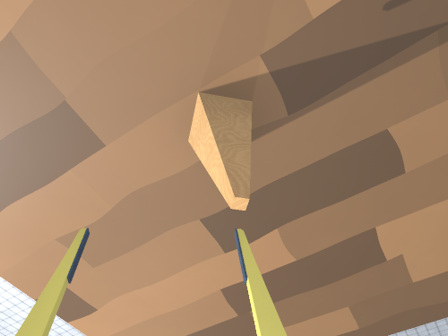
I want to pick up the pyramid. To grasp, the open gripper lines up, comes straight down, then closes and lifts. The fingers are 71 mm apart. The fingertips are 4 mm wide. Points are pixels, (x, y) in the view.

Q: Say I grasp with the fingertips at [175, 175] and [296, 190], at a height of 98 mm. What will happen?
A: It's held firmly, and lifts cleanly.
